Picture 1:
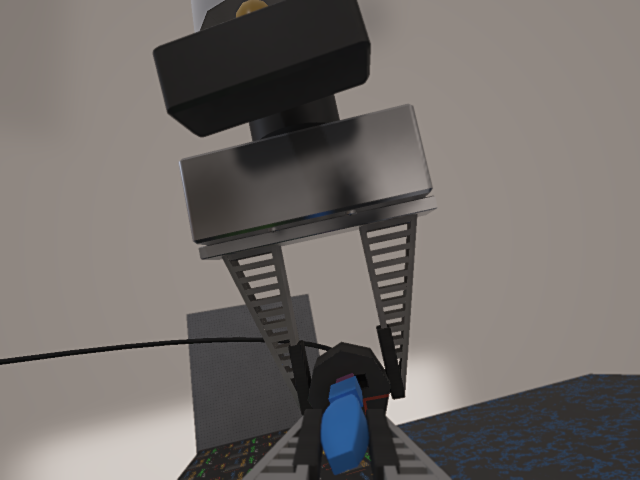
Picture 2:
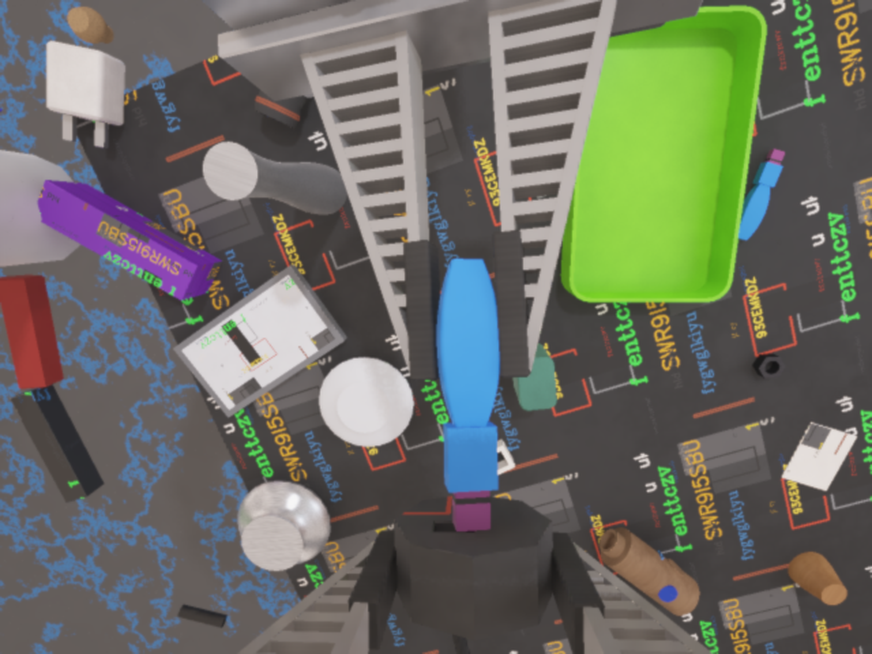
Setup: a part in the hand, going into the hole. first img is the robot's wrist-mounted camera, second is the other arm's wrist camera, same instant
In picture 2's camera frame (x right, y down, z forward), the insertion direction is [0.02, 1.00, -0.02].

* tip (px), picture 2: (471, 526)

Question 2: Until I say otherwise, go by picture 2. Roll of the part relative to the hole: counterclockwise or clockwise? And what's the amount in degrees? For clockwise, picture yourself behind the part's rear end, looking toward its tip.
counterclockwise, 11°
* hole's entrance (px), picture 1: (356, 382)

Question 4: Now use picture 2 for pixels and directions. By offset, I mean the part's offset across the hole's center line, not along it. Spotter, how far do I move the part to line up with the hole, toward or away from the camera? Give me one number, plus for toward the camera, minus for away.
-1.8 mm

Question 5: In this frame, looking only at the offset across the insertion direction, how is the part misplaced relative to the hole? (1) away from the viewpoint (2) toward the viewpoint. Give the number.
2
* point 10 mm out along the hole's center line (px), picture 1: (357, 391)
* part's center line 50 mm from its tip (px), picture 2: (466, 300)
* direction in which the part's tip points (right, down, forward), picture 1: [0.09, 0.05, 0.99]
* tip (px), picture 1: (346, 380)
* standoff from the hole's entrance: 0.7 mm

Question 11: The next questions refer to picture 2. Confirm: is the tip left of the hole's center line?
no
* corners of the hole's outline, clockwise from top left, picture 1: (345, 377), (365, 374), (368, 387), (348, 390)
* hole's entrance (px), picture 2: (453, 526)

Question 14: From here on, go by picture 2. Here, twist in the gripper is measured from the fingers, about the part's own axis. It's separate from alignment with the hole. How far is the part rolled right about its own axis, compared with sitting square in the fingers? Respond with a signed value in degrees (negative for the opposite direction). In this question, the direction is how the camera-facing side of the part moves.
21
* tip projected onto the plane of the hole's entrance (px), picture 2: (471, 529)
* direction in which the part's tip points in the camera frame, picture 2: [0.02, 1.00, -0.03]
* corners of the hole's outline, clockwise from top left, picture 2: (435, 521), (472, 521), (472, 531), (433, 531)
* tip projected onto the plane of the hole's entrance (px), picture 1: (346, 380)
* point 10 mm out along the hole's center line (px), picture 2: (452, 481)
